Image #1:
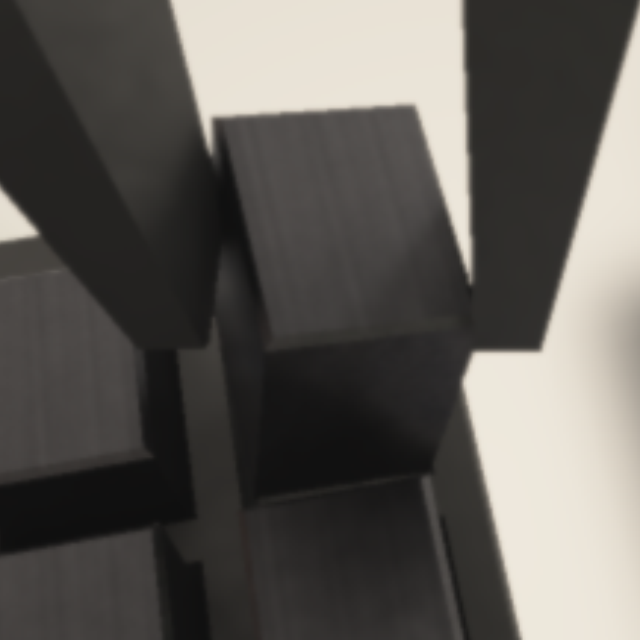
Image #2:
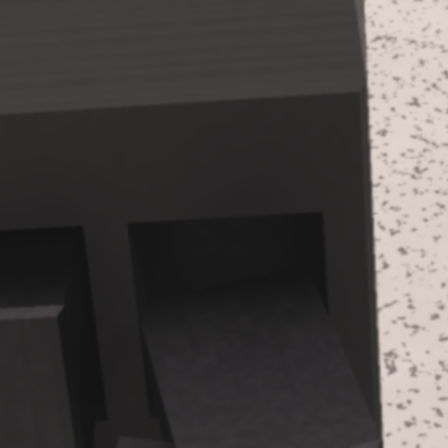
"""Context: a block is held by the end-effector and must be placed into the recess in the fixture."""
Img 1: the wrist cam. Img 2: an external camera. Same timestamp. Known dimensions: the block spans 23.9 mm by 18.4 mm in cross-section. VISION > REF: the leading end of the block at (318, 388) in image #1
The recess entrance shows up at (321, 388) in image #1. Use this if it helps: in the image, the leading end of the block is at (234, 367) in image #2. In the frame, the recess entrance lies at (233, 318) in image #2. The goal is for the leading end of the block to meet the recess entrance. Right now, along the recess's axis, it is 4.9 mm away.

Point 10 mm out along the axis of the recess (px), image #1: (309, 340)
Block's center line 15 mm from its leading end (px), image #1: (331, 310)
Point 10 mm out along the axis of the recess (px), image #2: (233, 374)
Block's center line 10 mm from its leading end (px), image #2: (255, 427)
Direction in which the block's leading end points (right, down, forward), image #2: [-0.16, -0.48, 0.86]
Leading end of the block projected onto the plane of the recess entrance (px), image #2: (234, 340)
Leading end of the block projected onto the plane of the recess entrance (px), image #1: (324, 411)

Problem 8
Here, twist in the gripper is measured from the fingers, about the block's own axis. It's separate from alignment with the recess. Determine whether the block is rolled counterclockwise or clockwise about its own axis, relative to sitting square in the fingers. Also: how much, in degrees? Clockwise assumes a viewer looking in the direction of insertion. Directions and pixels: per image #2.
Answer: 16° counterclockwise

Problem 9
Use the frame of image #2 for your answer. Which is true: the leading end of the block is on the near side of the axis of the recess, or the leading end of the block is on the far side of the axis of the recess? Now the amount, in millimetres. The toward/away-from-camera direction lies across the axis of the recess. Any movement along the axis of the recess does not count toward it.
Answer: 2.9 mm to the far side

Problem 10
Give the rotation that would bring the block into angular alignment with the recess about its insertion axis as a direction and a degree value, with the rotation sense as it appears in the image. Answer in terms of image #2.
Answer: clockwise 4 deg

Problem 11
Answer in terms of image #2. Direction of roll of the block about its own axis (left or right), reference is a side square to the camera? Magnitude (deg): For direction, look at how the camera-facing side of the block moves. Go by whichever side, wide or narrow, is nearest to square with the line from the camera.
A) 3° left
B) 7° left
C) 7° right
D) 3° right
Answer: C

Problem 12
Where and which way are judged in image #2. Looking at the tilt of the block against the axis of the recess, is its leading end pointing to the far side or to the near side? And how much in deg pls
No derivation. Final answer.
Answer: 1° to the near side

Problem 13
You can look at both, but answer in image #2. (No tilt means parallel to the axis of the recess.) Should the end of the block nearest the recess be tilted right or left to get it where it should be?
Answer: right

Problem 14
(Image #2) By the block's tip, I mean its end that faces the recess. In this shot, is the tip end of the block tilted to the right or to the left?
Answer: It's tilted to the left.
